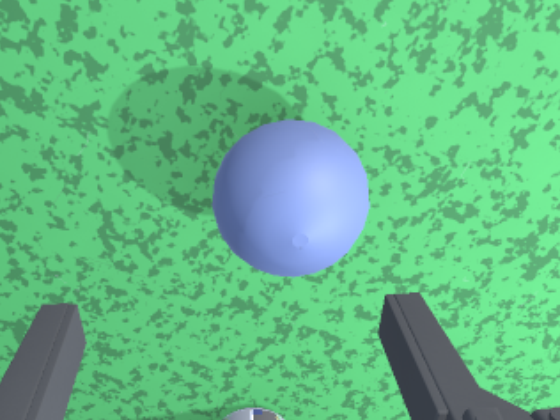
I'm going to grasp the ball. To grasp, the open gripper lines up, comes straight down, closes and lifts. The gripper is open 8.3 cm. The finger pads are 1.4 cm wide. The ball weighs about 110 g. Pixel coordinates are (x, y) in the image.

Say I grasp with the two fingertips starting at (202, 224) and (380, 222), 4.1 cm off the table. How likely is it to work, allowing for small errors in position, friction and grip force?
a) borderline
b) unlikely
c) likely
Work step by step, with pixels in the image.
Way in: clear.
The fingers overlap it by 3.0 cm from their tips.
Width at the pads: 6.9 cm
Once gripped, the pads press on it about 15° from head-on.
Weight: about 110 g
Center of mass: (289, 199), 1.0 cm horizontally from the middle of where it's gripped
The pads can hold that.
Answer: c
